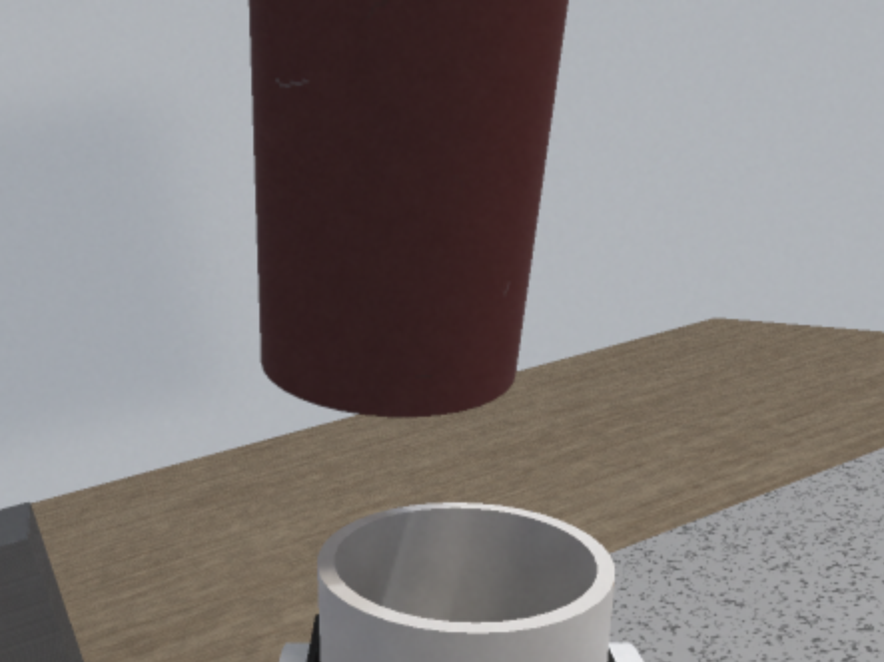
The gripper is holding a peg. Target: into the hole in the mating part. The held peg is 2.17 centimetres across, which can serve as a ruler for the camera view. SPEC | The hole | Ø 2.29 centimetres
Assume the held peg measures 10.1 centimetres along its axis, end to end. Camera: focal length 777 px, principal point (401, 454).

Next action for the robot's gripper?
Swing the peg's rear end 4° left and 11° to the far side, pivoting on its leading end. Shift the peg 6.7 mm right and 3.5 mm to the near side. Then guide it straight in.
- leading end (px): (389, 360)
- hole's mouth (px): (464, 556)
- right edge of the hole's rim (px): (594, 558)
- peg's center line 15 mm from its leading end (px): (398, 178)
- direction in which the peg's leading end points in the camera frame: [-0.06, 0.87, 0.49]
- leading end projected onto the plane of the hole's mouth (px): (390, 538)
